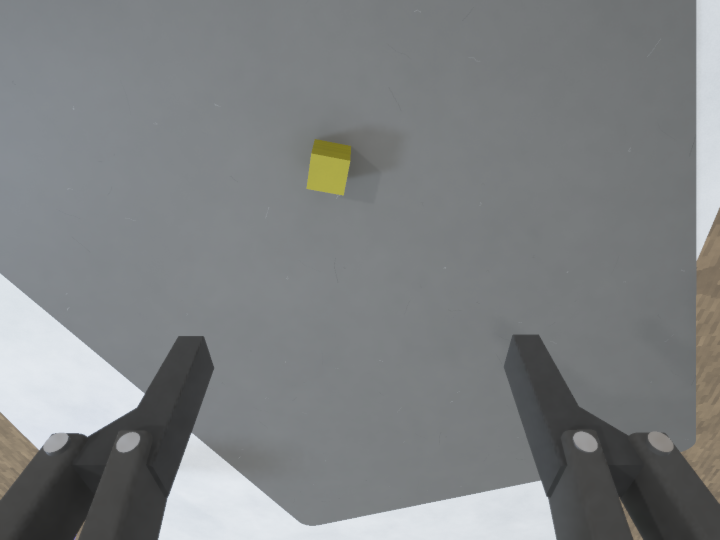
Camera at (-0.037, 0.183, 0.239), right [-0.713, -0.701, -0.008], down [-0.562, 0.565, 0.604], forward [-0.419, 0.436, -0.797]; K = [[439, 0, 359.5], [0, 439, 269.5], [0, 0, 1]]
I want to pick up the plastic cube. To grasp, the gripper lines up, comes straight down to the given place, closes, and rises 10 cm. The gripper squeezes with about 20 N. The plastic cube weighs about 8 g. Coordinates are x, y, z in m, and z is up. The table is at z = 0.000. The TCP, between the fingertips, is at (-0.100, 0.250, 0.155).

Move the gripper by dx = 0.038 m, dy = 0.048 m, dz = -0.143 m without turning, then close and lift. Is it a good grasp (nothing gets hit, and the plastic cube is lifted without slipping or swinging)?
No

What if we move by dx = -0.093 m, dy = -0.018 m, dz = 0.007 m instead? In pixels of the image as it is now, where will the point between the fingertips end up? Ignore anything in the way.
(591, 475)

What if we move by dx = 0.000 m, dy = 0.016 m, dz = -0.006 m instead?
(321, 362)

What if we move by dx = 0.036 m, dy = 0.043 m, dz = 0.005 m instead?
(155, 377)

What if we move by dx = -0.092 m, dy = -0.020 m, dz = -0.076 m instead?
(524, 305)
